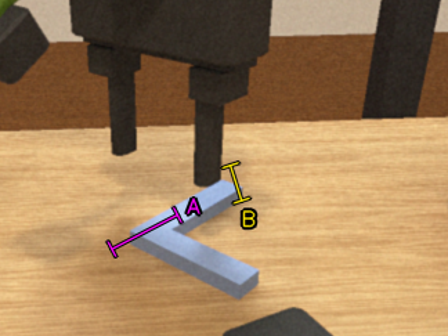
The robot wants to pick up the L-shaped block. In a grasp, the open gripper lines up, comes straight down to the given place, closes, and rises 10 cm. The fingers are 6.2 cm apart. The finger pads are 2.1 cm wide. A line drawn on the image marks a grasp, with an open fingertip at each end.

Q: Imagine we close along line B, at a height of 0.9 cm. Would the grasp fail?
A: Yes
